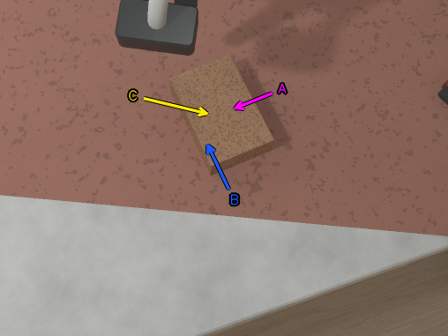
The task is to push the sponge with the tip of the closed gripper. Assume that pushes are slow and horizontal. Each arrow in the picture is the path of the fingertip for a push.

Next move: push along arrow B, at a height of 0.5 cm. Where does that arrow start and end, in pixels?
From [228, 188] to [208, 145]

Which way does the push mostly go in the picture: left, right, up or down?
up

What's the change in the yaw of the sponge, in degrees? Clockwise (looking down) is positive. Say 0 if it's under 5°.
18
